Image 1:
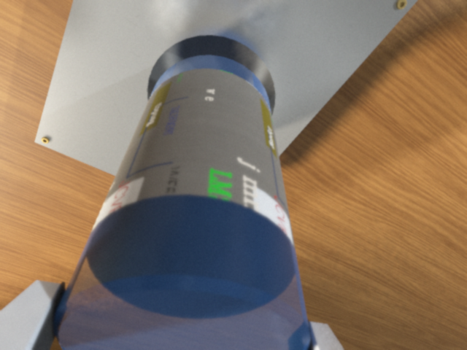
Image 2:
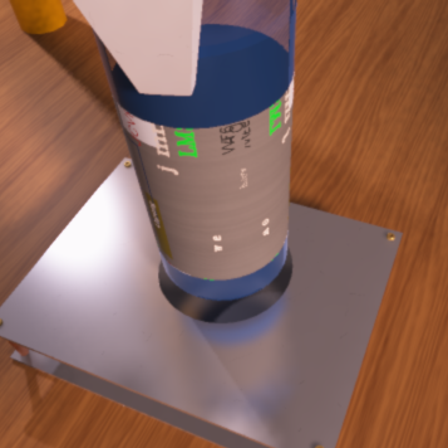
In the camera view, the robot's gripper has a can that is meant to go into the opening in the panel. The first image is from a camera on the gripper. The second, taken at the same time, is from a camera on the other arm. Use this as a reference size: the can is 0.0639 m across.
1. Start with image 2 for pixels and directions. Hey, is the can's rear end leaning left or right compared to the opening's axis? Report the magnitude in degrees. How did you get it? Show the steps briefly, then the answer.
Leading end at (224,250)
50 mm back along its center line: (215,176)
If it were straight, that would be at (215,176)
The difference has a component of 0.0 px left
At about 2.33 px/mm, that's 0.0 / 2.33 = 0.0 mm
Its rear end leans asin(0.0 / 50) = 0° that way
=> 0°
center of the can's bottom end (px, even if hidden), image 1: (210,113)
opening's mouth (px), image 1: (211,101)
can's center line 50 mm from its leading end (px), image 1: (204,171)
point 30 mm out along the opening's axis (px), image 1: (208,129)
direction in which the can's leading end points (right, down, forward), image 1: [0.00, -0.65, 0.76]
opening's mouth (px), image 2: (224,264)
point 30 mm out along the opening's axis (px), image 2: (219,226)
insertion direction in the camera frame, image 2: [0.03, 0.58, 0.82]
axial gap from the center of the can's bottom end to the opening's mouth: 11.5 mm
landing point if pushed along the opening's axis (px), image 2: (226,264)
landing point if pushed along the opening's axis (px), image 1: (212,103)
